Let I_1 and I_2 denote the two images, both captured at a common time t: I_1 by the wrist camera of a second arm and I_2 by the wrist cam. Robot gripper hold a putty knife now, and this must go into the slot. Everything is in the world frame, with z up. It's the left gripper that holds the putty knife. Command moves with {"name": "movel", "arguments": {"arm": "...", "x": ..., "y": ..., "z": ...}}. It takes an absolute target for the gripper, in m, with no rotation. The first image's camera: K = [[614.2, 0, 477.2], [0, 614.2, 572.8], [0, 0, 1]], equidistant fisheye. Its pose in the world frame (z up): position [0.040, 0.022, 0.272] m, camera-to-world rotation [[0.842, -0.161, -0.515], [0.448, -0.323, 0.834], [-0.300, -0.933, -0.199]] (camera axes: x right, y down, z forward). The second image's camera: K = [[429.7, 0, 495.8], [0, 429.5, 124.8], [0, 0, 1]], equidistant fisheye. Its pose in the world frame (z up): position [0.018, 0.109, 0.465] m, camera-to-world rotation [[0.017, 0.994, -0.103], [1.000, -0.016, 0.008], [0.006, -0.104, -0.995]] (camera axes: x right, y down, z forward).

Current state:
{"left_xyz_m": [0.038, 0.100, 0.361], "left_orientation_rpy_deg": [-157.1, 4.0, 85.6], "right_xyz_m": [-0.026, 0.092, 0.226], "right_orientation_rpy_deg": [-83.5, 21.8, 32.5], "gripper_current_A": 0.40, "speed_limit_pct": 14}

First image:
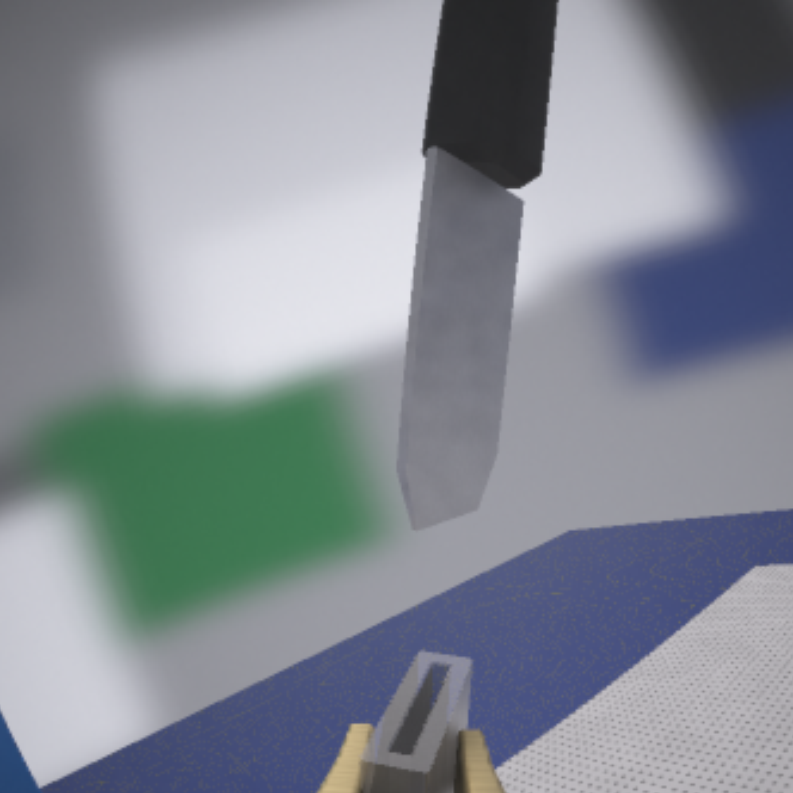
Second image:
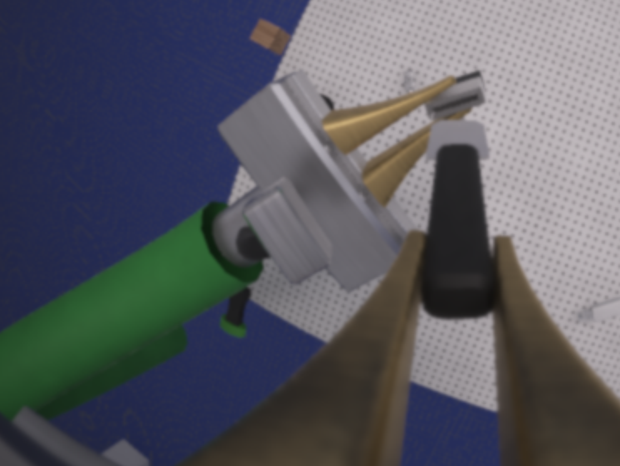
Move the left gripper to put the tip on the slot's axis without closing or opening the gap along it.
{"name": "movel", "arguments": {"arm": "left", "x": 0.037, "y": 0.097, "z": 0.362}}
